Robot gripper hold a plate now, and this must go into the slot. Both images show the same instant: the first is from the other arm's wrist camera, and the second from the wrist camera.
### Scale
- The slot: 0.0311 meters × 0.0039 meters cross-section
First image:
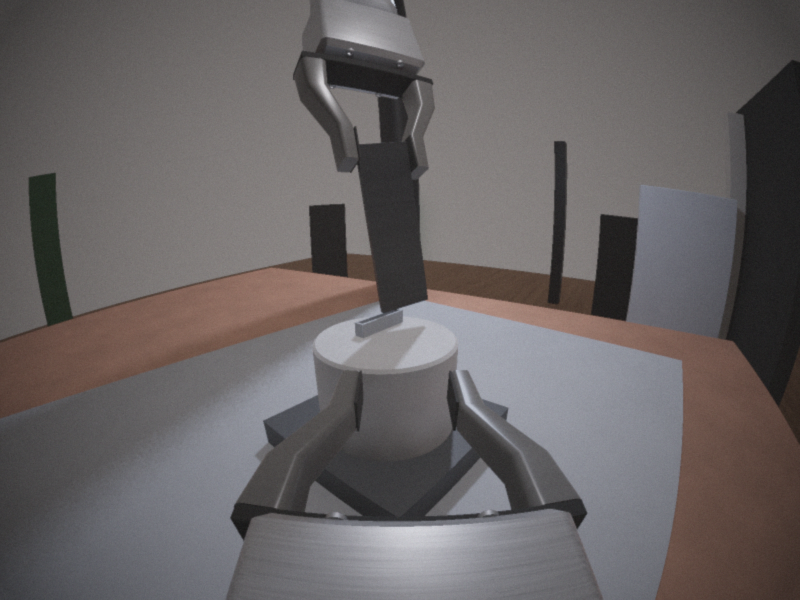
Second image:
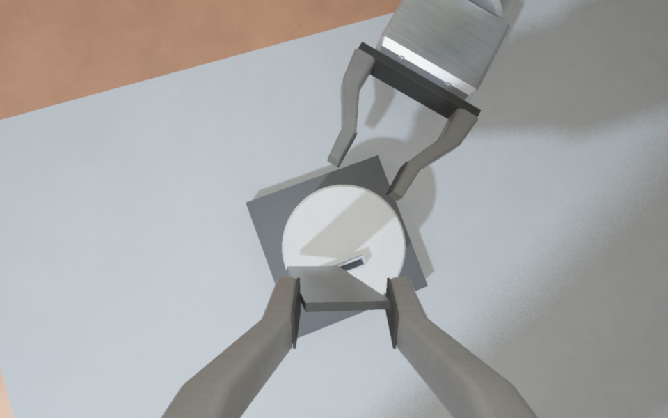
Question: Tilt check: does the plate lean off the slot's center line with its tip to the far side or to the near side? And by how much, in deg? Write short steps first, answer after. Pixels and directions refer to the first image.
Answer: If it were straight, the plate would be seen about 73° from end-on
It's seen about 73° from end-on
Its back end leans 73 - 73 = 0°
So: 0°

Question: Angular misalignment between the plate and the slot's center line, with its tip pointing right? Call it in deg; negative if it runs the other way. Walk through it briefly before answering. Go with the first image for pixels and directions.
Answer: Tip at (405,305)
50 mm back along its center line: (392,219)
If it were straight, that would be at (404,218)
The difference has a component of 12.0 px left
At about 1.84 px/mm, that's 12.0 / 1.84 = 6.5 mm
Its back end leans asin(6.5 / 50) = 7° that way, so its tip points right
So: 7

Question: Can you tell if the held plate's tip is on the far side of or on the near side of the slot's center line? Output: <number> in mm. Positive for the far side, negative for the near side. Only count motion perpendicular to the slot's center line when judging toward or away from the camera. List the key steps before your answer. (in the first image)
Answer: Tip at (405,305), slot at (379,315)
Gap along the axis ≈ 3.7 mm
Pushed straight in, it lands at (405,312)
Its miss has a component of 3.3 px to the far side
Scale that way ≈ 0.54 px/mm
Offset = 3.3 / 0.54 = 6.1 mm
So: 6.1

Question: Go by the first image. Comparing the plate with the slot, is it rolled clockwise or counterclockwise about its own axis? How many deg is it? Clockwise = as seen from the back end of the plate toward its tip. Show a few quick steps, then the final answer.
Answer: Across its tip, its midline runs from (382,313) to (426,299)
Matched to the slot, that would run from (388,314) to (420,298)
So it's rolled about 21° clockwise
So: clockwise, 21°
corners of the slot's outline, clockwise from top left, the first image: (357,322), (395,308), (400,309), (362,323)
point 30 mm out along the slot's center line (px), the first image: (378,262)
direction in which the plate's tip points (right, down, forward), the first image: [0.14, 0.94, 0.29]
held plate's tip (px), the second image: (312,268)
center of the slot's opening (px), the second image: (338,270)
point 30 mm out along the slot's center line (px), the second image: (344,275)
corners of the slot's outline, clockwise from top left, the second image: (313,276), (362,258), (364,264), (315,283)
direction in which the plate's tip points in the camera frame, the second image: [-0.19, 0.02, 0.98]
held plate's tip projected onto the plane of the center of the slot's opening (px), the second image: (312,268)
